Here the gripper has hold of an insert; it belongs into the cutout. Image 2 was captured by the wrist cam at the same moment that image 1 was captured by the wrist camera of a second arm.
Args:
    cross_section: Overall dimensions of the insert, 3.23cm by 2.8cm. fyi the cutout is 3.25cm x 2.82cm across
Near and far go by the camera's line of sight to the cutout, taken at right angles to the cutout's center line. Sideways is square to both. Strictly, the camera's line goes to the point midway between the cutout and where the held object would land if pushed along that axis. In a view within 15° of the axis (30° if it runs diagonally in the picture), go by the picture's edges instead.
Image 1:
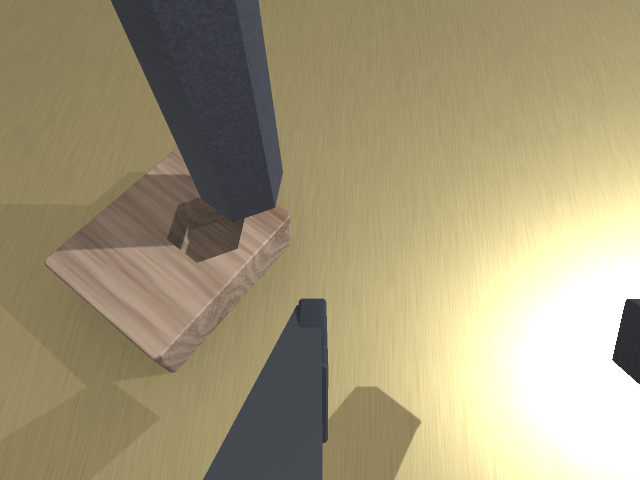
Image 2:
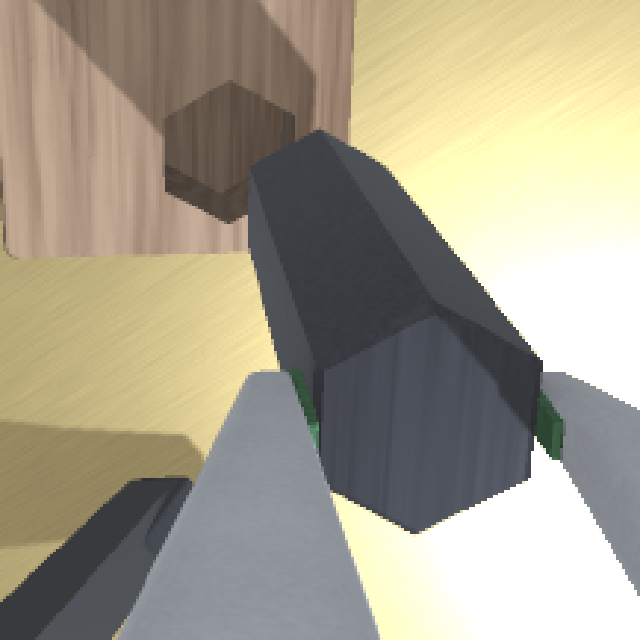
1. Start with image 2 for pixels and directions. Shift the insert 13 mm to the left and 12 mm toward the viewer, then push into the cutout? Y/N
No. Swing the insert's tail end 3.0° away from the viewer, pivoting on its tip. Then make that move, and guide it straight in.
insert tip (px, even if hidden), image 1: (243, 187)
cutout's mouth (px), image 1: (207, 226)
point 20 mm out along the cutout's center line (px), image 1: (196, 199)
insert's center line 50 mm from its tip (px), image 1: (214, 86)
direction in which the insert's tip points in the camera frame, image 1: [0.01, 0.46, 0.89]
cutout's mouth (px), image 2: (229, 153)
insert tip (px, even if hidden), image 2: (315, 203)
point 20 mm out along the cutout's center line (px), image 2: (237, 181)
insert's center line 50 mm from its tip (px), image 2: (356, 285)
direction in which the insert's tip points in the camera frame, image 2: [0.00, -0.30, 0.95]
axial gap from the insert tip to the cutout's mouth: 15 mm
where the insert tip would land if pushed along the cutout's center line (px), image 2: (305, 182)
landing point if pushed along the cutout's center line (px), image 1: (247, 207)

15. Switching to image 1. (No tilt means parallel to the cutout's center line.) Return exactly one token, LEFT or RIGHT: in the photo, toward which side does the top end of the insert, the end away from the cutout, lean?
LEFT

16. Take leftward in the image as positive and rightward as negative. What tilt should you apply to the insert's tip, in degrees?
2.5°
